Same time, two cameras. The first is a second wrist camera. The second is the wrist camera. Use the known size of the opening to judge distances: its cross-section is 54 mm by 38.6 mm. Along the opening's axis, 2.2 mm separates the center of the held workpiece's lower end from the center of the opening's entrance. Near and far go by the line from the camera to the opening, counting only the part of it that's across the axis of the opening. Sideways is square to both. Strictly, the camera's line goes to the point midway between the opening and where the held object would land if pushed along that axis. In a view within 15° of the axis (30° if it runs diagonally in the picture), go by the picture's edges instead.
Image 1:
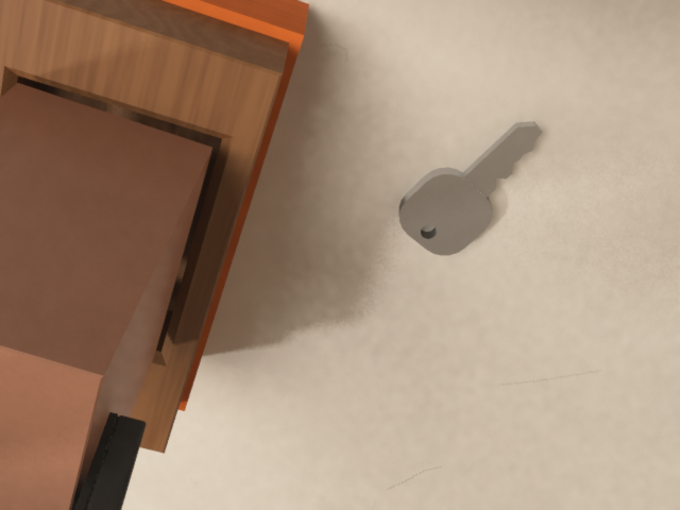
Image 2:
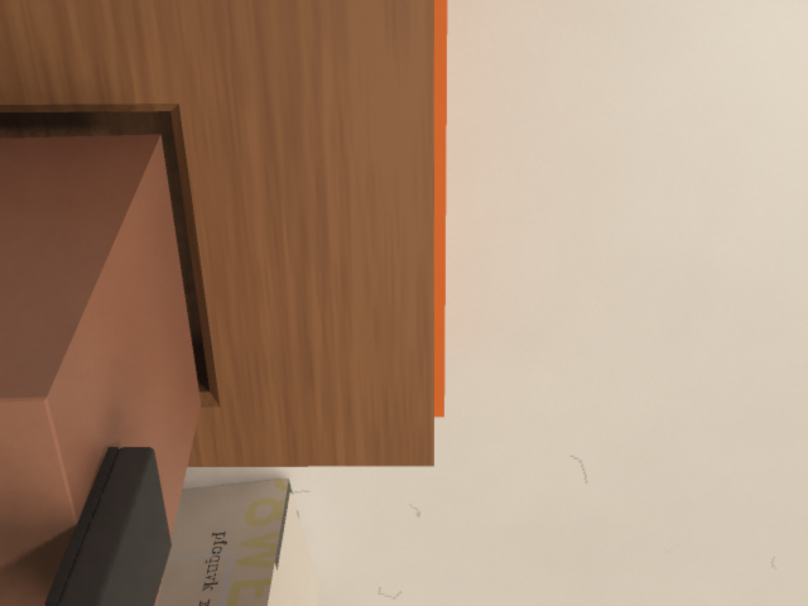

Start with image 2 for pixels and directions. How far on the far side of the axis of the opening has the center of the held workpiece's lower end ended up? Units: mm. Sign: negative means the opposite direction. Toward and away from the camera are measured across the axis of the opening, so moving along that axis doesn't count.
1.1

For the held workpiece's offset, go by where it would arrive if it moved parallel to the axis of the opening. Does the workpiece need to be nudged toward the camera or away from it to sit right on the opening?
Toward it

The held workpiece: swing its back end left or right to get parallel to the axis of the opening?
Left

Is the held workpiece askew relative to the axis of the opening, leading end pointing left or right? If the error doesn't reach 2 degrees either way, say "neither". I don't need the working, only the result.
Left

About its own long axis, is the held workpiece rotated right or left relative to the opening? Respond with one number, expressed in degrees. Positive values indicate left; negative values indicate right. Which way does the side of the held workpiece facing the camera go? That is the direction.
0
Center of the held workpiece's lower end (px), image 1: [92, 231]
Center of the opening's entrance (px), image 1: [93, 231]
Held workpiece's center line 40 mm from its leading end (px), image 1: [13, 354]
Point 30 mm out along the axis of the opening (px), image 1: [48, 319]
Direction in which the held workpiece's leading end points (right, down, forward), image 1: [0.06, -0.51, 0.86]
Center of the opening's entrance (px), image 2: [75, 269]
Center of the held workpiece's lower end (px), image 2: [72, 282]
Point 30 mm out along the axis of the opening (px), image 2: [14, 372]
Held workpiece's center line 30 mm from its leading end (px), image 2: [22, 389]
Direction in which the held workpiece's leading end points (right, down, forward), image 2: [-0.04, -0.52, 0.85]
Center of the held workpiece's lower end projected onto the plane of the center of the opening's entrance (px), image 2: [76, 276]
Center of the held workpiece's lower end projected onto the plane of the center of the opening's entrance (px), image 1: [94, 226]

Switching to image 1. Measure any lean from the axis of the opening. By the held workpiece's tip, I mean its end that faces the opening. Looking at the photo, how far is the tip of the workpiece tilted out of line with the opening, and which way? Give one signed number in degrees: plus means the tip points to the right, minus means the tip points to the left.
3°
